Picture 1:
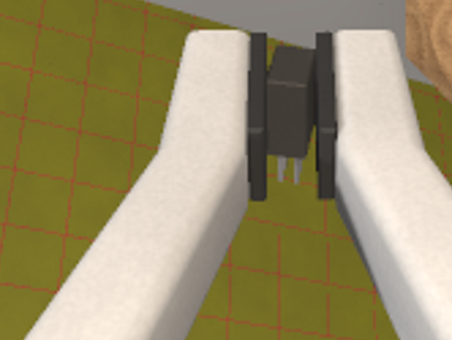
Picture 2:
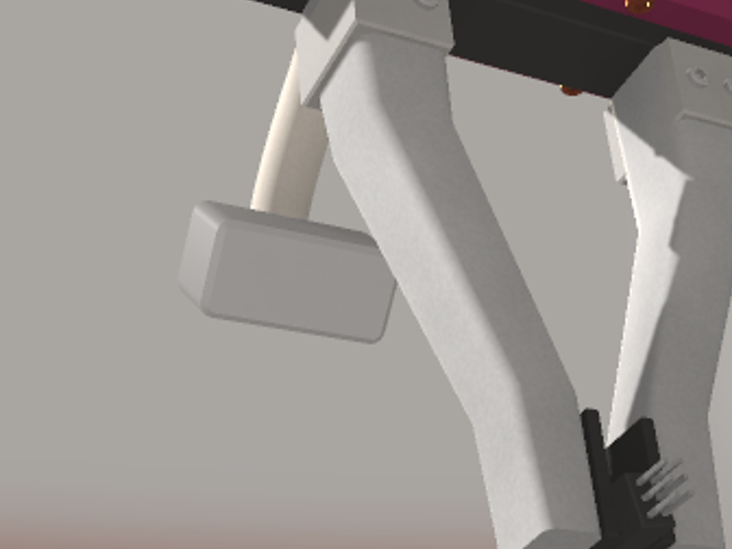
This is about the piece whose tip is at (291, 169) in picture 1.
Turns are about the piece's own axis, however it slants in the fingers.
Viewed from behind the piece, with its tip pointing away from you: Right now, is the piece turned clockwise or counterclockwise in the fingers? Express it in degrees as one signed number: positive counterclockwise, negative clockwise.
-10

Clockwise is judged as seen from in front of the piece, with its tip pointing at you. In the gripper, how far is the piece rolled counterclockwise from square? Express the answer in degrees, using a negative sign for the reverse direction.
10
